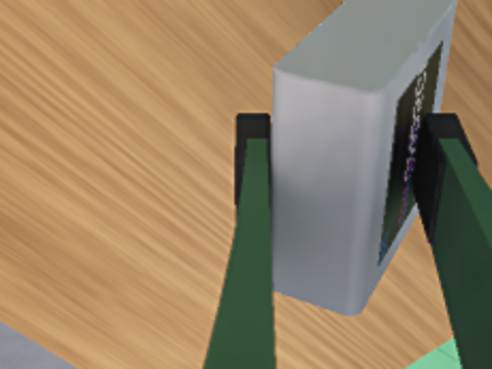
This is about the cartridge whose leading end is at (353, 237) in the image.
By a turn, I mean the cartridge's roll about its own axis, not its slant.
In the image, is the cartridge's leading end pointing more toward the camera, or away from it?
away
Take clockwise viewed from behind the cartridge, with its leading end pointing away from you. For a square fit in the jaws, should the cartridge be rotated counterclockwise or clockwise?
counterclockwise
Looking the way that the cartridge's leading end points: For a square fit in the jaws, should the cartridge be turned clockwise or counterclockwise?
counterclockwise
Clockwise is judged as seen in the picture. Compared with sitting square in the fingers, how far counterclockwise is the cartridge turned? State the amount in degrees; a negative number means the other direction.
-27
